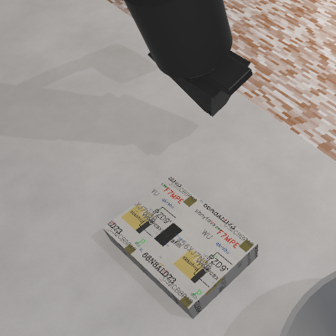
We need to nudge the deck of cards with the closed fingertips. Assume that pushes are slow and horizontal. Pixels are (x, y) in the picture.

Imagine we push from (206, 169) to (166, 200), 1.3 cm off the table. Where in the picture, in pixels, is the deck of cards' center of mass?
(181, 242)

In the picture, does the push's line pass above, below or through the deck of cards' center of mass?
Above it

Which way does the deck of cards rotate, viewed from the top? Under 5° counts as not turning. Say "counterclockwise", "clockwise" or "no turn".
counterclockwise
